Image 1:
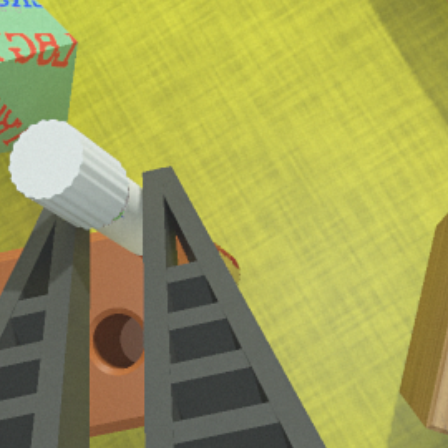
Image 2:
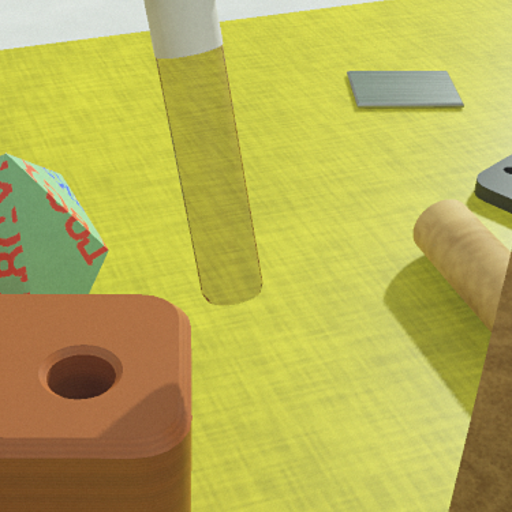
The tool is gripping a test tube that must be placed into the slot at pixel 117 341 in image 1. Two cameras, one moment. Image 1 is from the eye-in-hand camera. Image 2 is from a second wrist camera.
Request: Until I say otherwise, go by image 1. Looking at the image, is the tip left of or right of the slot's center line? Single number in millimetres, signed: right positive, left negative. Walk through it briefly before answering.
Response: Tip at (218, 276), slot at (117, 341)
Gap along the axis ≈ 8.0 mm
Pushed straight in, it lands at (223, 277)
Its miss has a component of 106.2 px right
Scale that way ≈ 5.72 px/mm
Offset = 106.2 / 5.72 = 18.6 mm
Answer: 18.6
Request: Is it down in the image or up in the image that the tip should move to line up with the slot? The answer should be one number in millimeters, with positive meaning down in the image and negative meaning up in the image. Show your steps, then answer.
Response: Tip at (218, 276), slot at (117, 341)
Gap along the axis ≈ 8.0 mm
Pushed straight in, it lands at (223, 277)
Its miss has a component of 63.4 px up in the image
Scale that way ≈ 6.02 px/mm
Offset = 63.4 / 6.02 = 10.5 mm
Answer: 10.5
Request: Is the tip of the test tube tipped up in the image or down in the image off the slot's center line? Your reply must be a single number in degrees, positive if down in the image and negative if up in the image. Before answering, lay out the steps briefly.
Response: Tip at (218, 276)
50 mm back along its center line: (97, 194)
If it were straight, that would be at (180, 262)
The difference has a component of 70.7 px up in the image
At about 7.75 px/mm, that's 70.7 / 7.75 = 9.1 mm
Its tail end leans asin(9.1 / 50) = 10° that way, so its tip points down in the image
Answer: 10
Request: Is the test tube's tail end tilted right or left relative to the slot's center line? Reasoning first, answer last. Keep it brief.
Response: Tip at (218, 276)
50 mm back along its center line: (97, 194)
If it were straight, that would be at (180, 262)
The difference has a component of 85.3 px left
At about 7.46 px/mm, that's 85.3 / 7.46 = 11.4 mm
Its tail end leans asin(11.4 / 50) = 13° that way, so its tip points right
Answer: left
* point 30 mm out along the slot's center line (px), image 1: (82, 344)
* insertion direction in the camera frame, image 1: [0.18, 0.29, 0.94]
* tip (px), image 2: (233, 293)
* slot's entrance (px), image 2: (80, 371)
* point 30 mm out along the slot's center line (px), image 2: (65, 173)
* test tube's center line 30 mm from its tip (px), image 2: (192, 70)
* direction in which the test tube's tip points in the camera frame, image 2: [0.19, 0.89, 0.41]
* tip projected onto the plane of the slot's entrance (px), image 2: (231, 340)
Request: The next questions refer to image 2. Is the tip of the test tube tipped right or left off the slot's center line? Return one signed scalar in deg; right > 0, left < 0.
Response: 11
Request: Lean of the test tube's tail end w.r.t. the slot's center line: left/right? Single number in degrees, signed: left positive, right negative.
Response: 11
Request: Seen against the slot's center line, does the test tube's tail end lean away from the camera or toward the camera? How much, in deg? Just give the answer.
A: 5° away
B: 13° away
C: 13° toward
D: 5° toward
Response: B
